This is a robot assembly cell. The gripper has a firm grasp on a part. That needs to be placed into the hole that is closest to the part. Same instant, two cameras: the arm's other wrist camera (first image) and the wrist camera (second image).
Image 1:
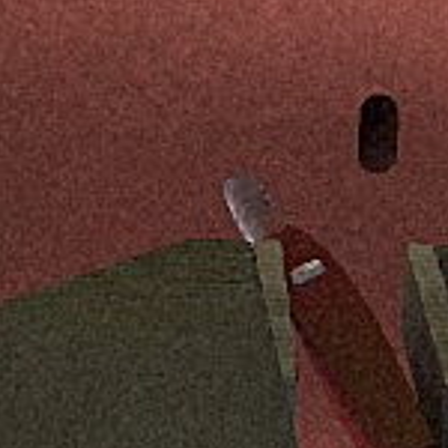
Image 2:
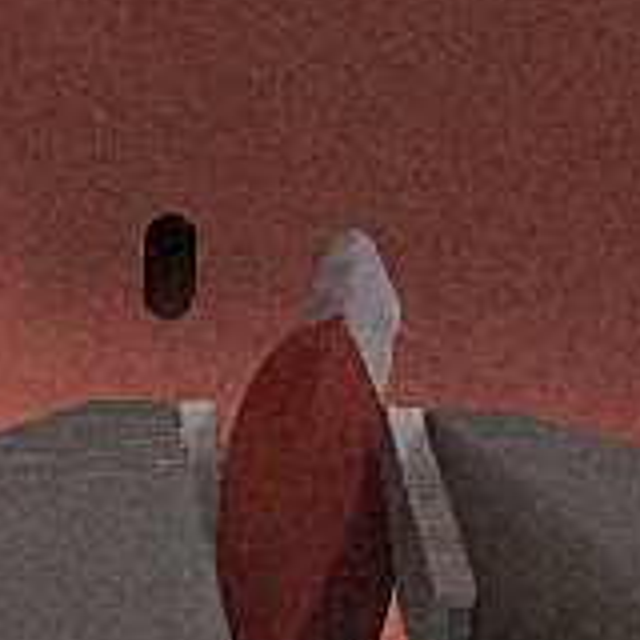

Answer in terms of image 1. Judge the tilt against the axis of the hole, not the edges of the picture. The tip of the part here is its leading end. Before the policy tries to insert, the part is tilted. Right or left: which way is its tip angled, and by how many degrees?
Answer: Left, 9.9 degrees
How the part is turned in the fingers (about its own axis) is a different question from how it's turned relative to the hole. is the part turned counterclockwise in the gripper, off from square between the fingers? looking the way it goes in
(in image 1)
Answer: yes
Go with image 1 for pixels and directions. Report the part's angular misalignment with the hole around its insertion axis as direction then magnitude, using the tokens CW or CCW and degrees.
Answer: CCW 25.1
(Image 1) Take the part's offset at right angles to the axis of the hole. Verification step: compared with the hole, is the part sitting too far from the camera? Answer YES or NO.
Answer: YES
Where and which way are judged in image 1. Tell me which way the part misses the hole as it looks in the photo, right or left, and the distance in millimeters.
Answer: Left, 9.9 millimeters
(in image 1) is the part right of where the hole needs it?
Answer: no
